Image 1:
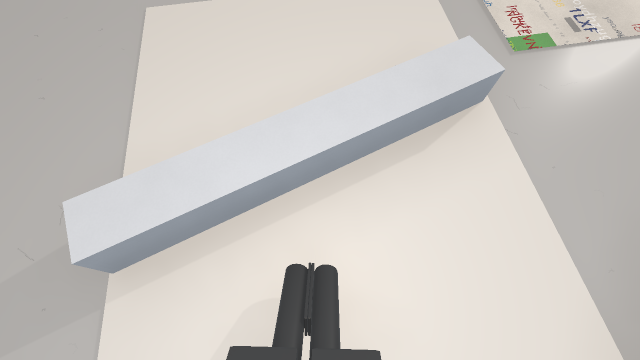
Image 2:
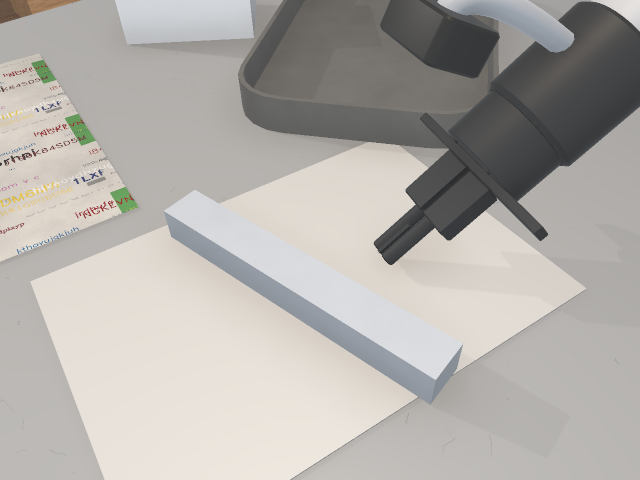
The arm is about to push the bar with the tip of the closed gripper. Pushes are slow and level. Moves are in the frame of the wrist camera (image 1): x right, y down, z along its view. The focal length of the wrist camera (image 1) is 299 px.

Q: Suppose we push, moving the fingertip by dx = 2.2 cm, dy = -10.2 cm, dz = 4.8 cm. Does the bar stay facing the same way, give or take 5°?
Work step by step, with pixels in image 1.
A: The push goes from (311, 270) to (351, 68).
In image 1, it goes mostly up.
The center of mass is at (308, 143).
The push's line passes right of the center of mass.
Pushing up, right of the center of mass, turns it counterclockwise.
Answer: No.

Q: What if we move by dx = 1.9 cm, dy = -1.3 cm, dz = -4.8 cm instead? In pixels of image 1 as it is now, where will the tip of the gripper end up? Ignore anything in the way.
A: (381, 275)
